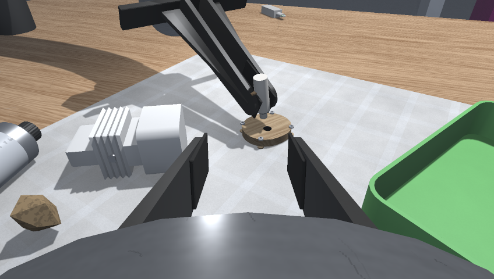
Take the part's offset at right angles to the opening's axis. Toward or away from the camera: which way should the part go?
Toward the camera
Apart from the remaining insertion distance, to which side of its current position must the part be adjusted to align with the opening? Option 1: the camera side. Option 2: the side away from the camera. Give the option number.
1
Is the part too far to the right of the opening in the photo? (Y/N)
N
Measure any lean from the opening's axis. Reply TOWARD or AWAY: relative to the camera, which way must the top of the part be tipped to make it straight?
AWAY
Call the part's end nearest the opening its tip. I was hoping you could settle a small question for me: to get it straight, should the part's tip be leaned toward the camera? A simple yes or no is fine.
Yes
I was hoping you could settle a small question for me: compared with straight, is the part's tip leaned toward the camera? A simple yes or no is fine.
No
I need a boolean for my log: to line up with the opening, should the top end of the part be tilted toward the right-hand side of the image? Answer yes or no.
yes
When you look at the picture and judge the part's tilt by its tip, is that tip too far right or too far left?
The tip is too far right.
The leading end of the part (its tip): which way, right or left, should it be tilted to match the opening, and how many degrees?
Left, 5°
